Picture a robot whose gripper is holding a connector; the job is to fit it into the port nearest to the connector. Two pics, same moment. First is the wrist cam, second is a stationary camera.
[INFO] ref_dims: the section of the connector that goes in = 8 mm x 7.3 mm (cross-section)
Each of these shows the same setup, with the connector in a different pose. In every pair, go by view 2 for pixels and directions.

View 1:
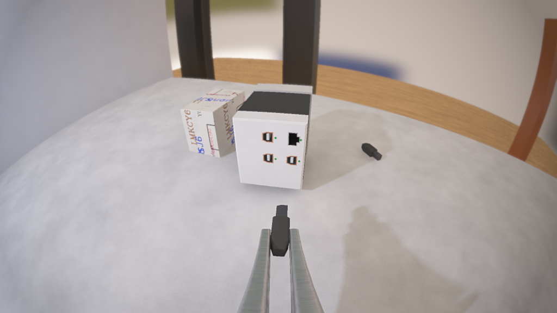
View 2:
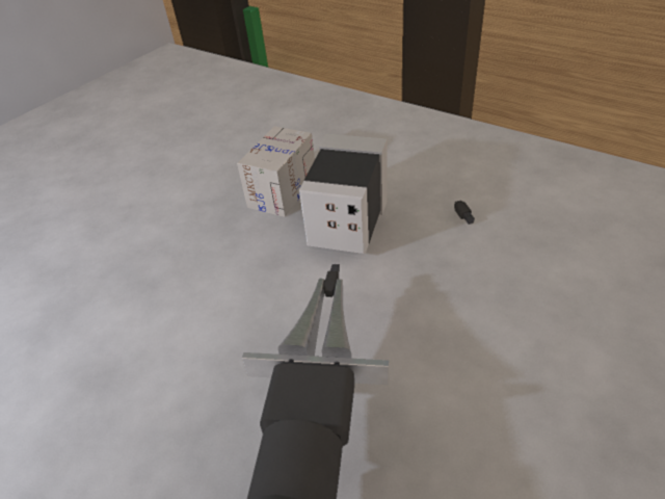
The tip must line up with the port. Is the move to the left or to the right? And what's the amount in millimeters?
Right, 1.2 mm
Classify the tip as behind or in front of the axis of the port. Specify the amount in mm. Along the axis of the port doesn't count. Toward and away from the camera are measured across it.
In front, 3.9 mm
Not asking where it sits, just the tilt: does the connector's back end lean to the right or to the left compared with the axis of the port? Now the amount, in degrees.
Right, 4°
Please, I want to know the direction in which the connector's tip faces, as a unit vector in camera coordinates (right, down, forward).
[0.18, -0.65, 0.74]

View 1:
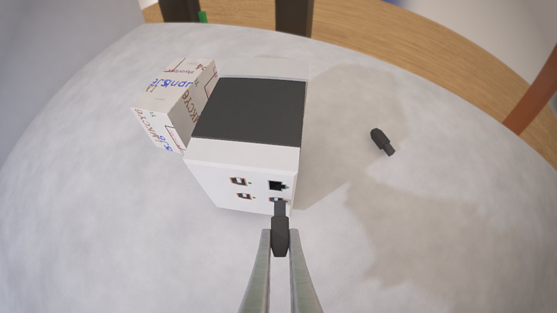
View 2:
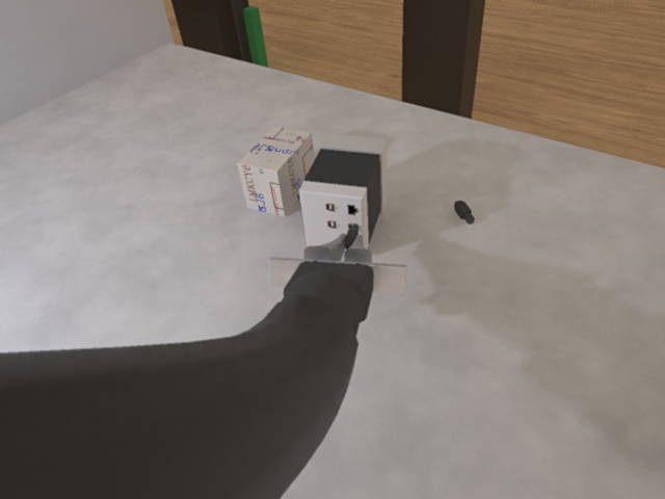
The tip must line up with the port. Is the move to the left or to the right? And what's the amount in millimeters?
Left, 2.2 mm
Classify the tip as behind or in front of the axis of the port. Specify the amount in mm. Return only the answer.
In front, 2.4 mm
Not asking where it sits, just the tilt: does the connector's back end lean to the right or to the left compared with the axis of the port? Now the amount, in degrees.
Right, 5°
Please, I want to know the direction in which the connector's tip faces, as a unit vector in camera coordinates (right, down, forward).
[0.16, -0.60, 0.79]

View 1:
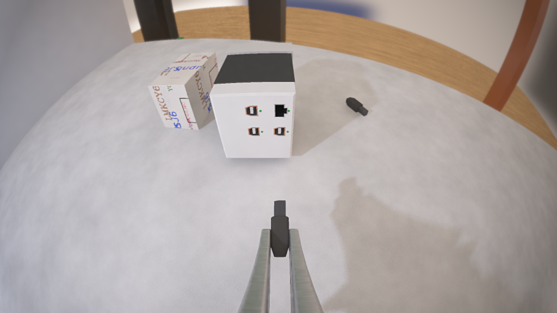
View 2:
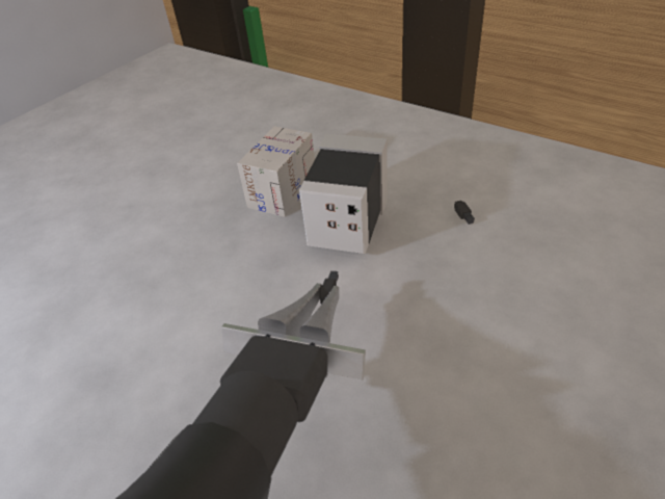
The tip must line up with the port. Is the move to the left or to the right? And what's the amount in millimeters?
0.0 mm
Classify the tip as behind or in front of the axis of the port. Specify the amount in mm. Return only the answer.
0.0 mm
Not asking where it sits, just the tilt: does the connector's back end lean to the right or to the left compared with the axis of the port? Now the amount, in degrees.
0°
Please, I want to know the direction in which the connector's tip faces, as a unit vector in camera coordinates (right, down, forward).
[0.27, -0.67, 0.69]

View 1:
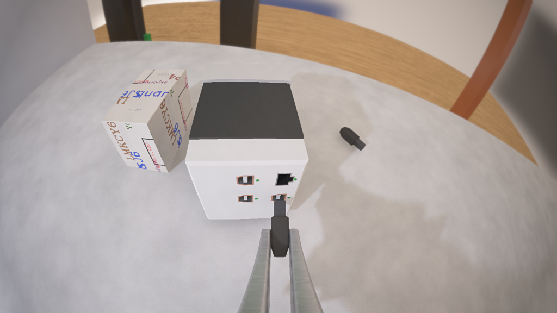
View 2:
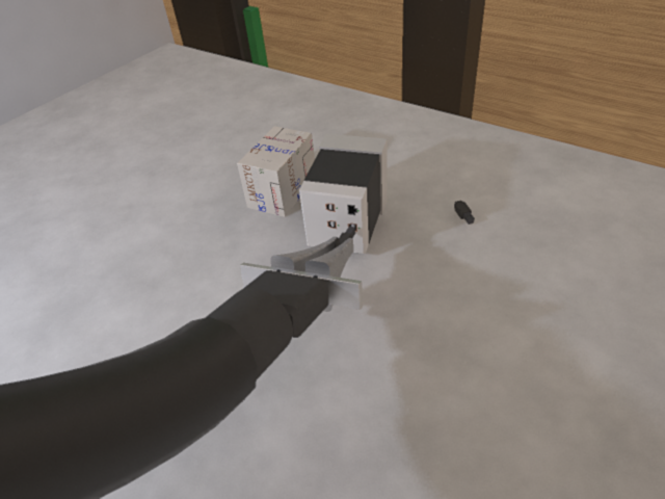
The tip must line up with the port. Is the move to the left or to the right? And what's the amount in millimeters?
Left, 0.3 mm
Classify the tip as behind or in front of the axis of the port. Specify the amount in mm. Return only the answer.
In front, 0.1 mm
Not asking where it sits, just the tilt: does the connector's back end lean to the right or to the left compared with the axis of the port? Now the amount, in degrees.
Left, 6°
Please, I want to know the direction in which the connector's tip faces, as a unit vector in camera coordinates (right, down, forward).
[0.38, -0.65, 0.66]
